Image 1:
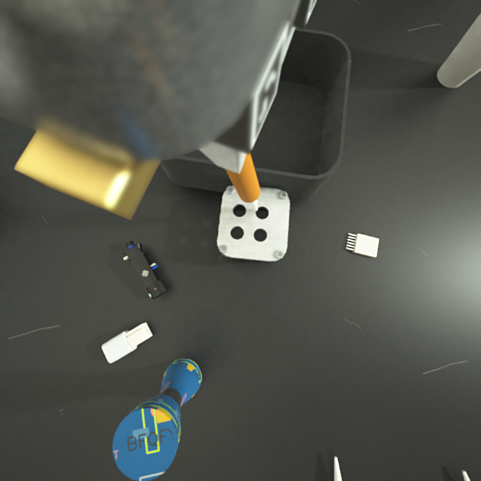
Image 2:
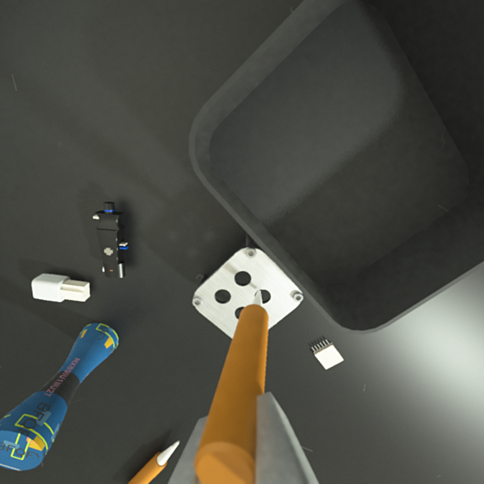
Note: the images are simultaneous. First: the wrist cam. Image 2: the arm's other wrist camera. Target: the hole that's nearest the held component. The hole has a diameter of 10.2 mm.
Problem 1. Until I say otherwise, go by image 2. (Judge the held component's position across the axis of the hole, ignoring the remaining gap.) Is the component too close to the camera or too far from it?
Too close
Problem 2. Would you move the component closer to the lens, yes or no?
No
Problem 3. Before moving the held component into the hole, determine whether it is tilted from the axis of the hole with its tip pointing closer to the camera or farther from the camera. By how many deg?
10.0° farther
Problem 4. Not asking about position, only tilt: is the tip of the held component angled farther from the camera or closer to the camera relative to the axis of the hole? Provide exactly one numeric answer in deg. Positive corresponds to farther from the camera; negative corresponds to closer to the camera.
10.0
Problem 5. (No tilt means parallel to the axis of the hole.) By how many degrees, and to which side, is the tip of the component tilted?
6.6° to the right
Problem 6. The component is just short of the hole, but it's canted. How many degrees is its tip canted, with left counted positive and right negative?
-6.6°
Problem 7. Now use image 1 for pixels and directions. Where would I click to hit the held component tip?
(256, 209)
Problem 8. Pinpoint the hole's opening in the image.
(262, 212)
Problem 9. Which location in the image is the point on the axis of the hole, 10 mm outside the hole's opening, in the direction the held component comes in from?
(263, 208)
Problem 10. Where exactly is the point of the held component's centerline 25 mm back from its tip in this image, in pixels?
(251, 197)
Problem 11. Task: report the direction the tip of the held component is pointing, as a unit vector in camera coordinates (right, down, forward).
[0.19, 0.21, 0.96]
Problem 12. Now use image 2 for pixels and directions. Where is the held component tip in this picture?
(259, 291)
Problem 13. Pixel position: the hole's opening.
(262, 296)
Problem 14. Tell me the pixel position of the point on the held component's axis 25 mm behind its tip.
(255, 310)
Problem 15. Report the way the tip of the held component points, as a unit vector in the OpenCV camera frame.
[0.14, -0.18, 0.97]
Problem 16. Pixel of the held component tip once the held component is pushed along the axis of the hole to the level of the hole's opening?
(259, 290)
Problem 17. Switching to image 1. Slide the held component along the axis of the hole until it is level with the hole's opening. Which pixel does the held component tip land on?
(256, 210)
